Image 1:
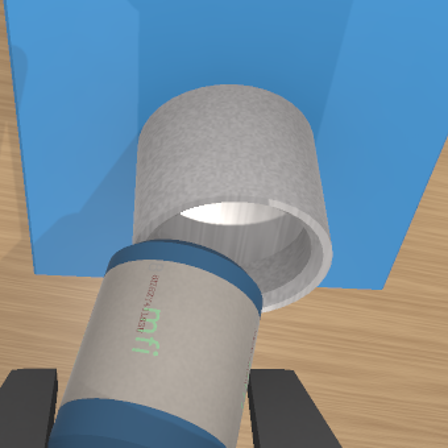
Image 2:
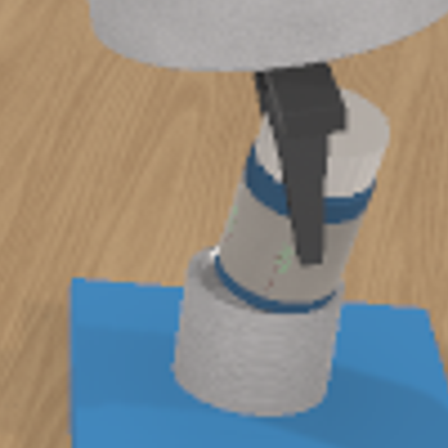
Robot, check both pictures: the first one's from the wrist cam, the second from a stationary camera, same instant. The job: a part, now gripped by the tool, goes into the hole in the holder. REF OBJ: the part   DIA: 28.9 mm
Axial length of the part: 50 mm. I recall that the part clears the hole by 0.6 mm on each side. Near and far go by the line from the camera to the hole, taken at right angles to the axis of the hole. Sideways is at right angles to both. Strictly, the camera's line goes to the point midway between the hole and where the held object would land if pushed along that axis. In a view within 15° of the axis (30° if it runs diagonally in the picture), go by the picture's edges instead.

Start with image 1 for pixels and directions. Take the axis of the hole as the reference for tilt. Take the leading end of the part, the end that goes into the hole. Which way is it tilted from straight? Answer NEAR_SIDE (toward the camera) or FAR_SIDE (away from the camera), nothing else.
NEAR_SIDE
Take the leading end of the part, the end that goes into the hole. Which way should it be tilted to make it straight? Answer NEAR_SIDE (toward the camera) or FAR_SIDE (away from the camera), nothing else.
FAR_SIDE
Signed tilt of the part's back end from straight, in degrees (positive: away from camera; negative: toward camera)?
+4°
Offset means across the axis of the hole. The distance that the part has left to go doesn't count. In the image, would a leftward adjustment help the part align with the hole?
No
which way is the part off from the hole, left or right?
left
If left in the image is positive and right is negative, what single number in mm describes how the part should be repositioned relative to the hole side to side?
-8.4 mm
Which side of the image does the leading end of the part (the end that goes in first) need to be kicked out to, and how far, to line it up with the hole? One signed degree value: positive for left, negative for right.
13°
